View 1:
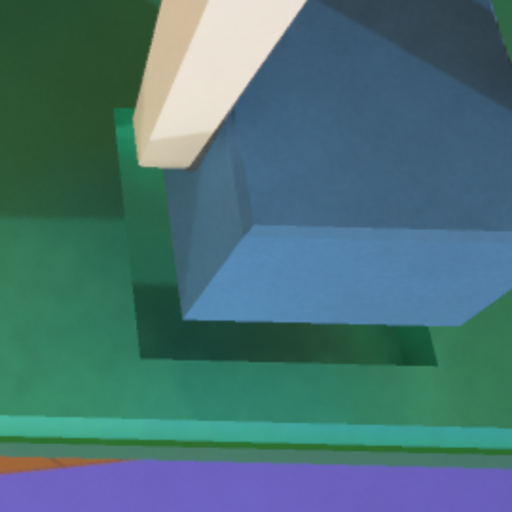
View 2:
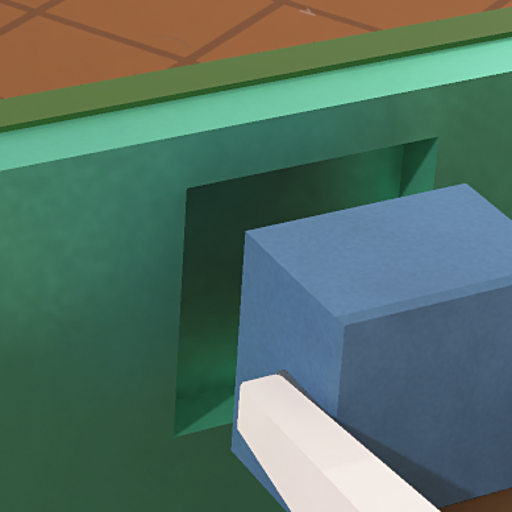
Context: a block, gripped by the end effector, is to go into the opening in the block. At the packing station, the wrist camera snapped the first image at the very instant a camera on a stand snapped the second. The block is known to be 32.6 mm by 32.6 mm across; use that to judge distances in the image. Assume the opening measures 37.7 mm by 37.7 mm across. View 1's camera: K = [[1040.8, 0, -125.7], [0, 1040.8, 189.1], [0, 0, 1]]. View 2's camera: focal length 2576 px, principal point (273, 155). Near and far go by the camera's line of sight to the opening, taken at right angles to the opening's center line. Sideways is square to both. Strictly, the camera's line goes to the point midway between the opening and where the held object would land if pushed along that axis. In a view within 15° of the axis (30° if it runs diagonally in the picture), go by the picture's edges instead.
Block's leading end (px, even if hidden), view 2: (345, 313)
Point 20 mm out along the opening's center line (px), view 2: (383, 361)
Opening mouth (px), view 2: (305, 287)
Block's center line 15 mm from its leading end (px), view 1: (342, 142)
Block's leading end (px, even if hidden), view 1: (294, 204)
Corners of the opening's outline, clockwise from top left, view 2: (186, 188), (438, 136), (413, 376), (173, 437)
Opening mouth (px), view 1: (265, 229)
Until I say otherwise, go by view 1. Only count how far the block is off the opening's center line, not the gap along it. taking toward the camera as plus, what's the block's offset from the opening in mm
+1.2 mm
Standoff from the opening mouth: 10.0 mm
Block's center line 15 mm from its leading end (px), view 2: (405, 370)
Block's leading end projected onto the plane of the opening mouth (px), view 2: (307, 277)
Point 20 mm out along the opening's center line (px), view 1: (324, 153)
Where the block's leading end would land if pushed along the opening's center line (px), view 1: (266, 239)
